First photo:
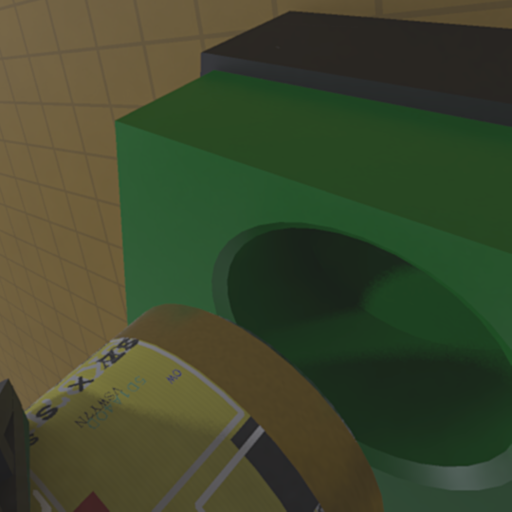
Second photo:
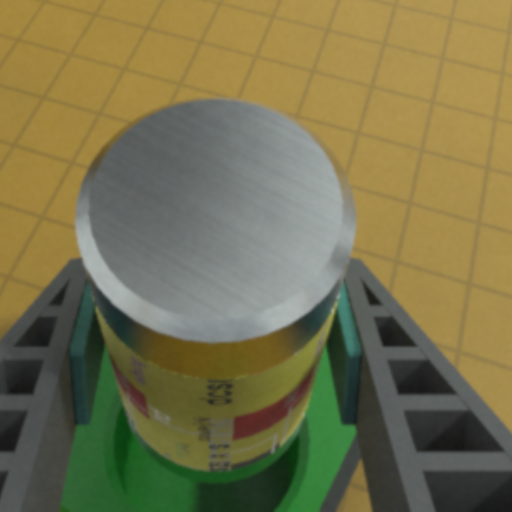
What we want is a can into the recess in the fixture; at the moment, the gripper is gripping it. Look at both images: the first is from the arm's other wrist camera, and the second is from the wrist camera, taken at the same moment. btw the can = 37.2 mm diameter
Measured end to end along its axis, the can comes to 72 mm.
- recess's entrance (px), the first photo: (337, 350)
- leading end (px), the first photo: (241, 411)
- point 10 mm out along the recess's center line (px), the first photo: (306, 390)
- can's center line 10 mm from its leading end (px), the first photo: (200, 458)
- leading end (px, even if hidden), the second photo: (215, 385)
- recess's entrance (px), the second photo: (206, 434)
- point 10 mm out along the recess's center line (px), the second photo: (206, 420)
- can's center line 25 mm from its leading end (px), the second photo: (215, 338)
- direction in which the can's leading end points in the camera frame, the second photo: [0.00, 0.63, 0.78]
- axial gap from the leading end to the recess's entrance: 19.2 mm
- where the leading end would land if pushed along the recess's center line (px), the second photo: (215, 415)
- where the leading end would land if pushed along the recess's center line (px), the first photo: (307, 336)
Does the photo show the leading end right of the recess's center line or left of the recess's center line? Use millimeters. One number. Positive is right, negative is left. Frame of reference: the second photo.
2.0
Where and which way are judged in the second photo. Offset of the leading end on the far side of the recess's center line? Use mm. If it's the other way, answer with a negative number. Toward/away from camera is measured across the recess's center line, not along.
4.1
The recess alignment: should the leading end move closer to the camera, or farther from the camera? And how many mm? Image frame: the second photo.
4.1 mm closer
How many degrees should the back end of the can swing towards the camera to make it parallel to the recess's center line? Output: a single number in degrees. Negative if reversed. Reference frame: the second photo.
0
